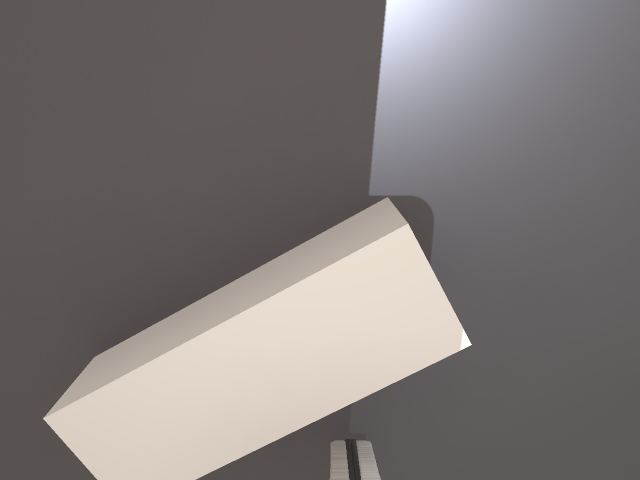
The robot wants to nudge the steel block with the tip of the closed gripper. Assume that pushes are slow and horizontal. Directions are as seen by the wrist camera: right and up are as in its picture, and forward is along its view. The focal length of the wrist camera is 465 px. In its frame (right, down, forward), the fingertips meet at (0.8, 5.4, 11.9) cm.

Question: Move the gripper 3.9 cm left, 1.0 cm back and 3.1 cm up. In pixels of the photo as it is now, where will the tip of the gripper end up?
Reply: (187, 338)

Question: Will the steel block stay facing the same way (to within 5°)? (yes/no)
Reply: no

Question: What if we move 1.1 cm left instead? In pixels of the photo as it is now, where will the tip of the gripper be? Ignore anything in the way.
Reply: (307, 450)
